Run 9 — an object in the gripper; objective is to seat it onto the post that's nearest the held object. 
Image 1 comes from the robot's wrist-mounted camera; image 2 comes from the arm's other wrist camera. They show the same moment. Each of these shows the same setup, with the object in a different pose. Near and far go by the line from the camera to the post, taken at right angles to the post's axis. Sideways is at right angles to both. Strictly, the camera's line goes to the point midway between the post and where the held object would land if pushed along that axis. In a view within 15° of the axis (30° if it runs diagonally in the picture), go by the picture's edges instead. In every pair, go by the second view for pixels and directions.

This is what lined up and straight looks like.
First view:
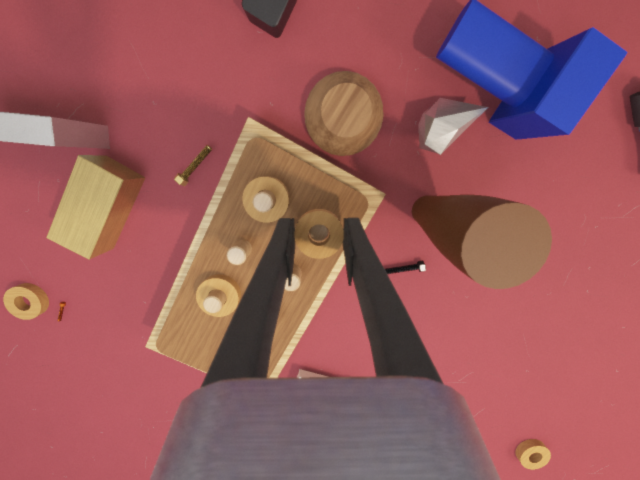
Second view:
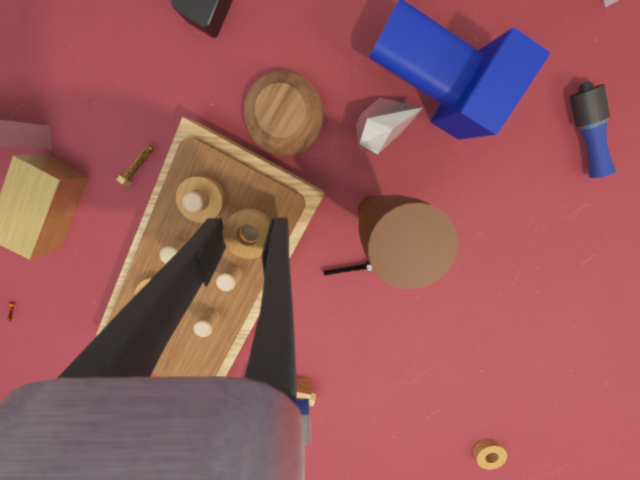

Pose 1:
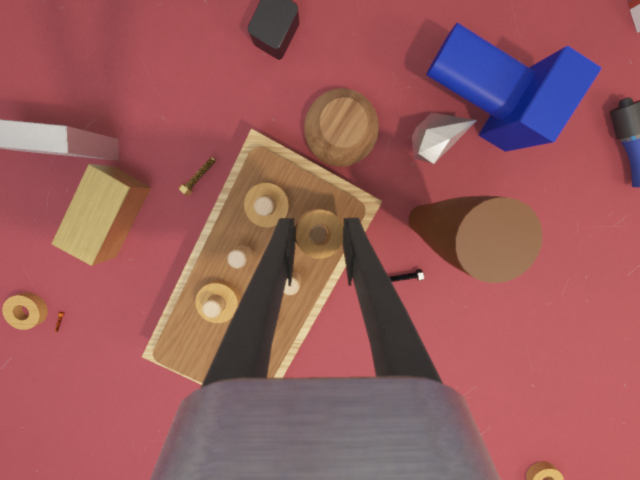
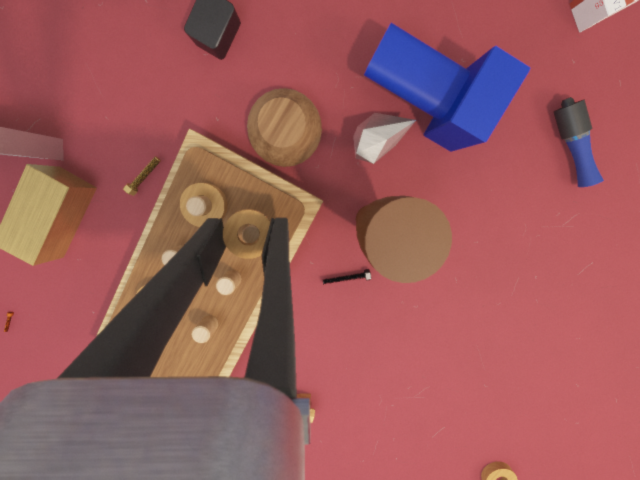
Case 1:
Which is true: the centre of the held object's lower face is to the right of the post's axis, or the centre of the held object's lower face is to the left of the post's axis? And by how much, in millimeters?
0.2 mm left
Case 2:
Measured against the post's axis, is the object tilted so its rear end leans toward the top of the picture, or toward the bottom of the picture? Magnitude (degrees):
1 degree down
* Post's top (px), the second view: (251, 235)
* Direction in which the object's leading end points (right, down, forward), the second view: [-0.22, -0.17, 0.96]
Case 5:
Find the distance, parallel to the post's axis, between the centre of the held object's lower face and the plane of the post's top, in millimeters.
Can't tell exactly from this far: about 0 to 13 mm. A closer look would help.

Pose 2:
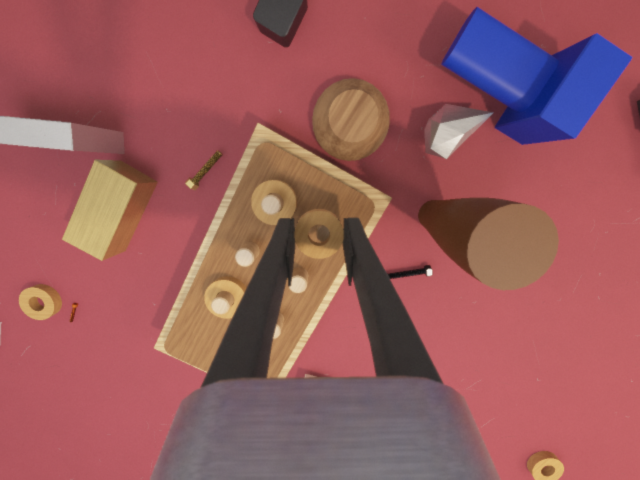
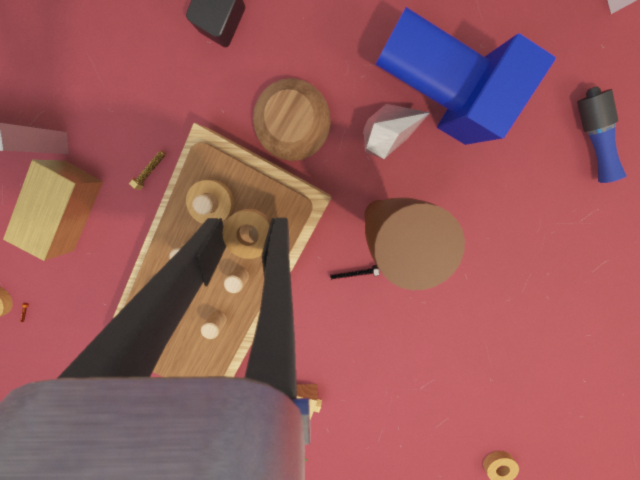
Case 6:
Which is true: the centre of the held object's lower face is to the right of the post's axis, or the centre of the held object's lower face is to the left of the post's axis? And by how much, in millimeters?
4.7 mm left
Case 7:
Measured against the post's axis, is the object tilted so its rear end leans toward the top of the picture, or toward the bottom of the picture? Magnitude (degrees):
2 degrees down
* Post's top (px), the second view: (258, 234)
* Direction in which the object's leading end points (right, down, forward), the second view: [-0.01, -0.26, 0.97]
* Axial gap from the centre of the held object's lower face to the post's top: 3.1 mm

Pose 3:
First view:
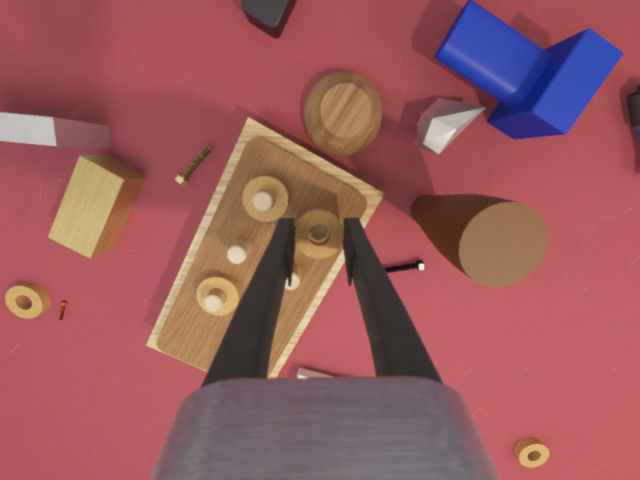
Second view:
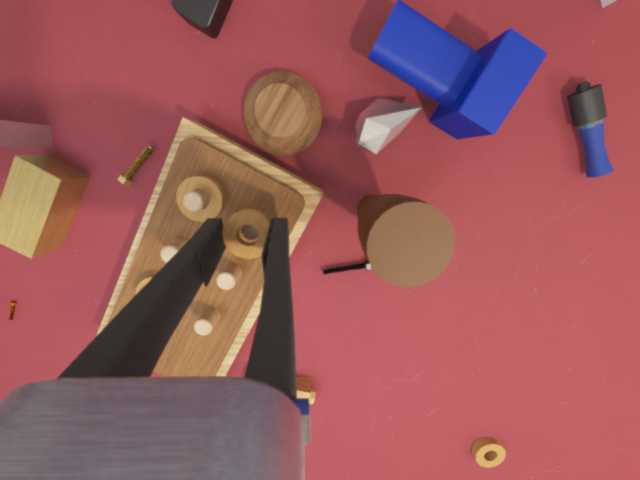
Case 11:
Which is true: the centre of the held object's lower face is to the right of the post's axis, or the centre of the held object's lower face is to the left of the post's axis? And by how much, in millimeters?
0.1 mm right
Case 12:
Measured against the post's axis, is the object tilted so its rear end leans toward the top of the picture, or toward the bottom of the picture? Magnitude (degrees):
0 degrees
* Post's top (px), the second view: (250, 231)
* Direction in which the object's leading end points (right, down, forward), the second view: [-0.07, -0.26, 0.96]
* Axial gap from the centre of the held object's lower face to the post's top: 2.6 mm

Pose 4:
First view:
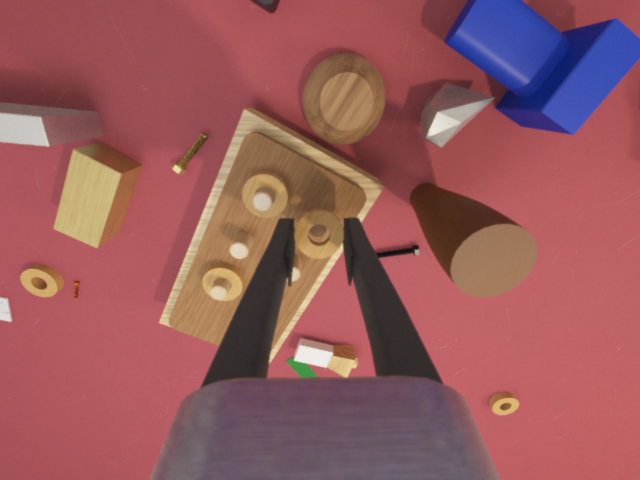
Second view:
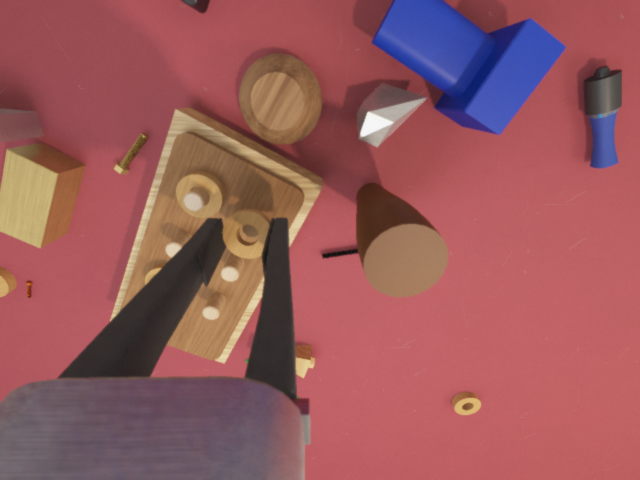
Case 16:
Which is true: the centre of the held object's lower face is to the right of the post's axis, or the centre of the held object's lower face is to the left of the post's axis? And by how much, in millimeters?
0.1 mm right
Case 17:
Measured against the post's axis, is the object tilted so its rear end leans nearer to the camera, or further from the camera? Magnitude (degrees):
10 degrees nearer
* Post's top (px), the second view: (251, 229)
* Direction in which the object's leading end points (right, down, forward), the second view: [-0.01, -0.26, 0.97]
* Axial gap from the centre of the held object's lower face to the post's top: 7.7 mm
